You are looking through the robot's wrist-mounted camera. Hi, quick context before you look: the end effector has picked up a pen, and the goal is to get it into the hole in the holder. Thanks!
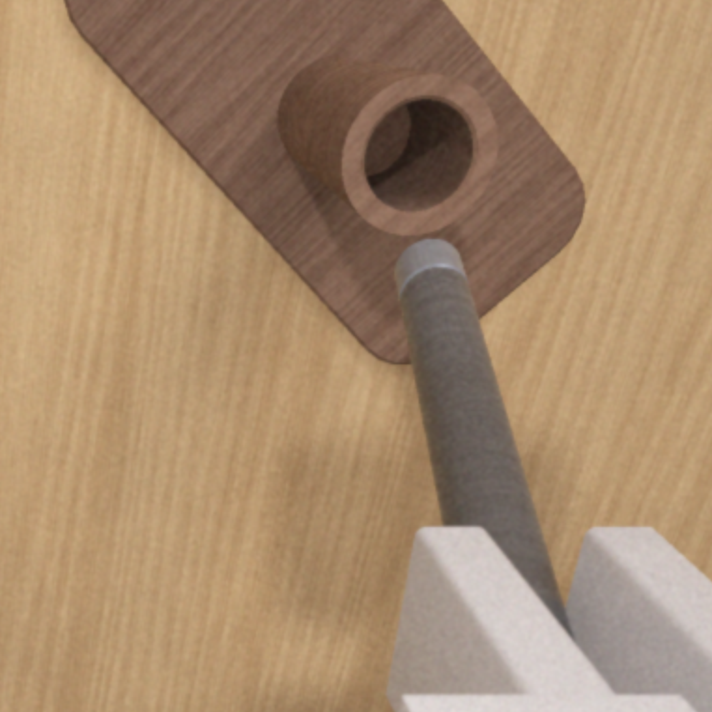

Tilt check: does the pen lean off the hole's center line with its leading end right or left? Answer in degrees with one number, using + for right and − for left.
5
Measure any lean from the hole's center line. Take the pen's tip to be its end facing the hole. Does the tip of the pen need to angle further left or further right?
Further left
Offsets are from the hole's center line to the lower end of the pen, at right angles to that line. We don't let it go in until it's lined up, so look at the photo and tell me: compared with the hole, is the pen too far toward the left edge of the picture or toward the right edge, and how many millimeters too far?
Toward the left edge, 1.5 mm
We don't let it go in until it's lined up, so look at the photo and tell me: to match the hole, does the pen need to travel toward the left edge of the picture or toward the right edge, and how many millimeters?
Toward the right edge, 1.5 mm
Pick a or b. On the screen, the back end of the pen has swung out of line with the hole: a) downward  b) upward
a
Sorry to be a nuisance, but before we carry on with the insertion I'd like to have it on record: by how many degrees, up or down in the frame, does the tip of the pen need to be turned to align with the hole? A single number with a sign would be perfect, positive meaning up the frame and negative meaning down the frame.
-14°
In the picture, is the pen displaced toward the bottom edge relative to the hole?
Yes
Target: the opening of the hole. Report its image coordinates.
(419, 157)
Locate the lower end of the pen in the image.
(426, 266)
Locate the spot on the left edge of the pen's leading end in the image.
(402, 264)
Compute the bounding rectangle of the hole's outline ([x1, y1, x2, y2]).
[364, 99, 474, 212]
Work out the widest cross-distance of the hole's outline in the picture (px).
119 px
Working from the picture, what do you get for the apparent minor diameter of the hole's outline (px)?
102 px
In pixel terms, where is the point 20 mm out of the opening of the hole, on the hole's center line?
(454, 174)
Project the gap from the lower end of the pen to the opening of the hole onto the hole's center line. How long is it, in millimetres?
Can't tell exactly when looking along the axis: probably 5 to 24 mm. A side view would settle it.
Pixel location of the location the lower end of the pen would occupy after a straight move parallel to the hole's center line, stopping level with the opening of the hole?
(397, 241)
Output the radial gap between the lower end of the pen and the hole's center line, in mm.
12.1 mm
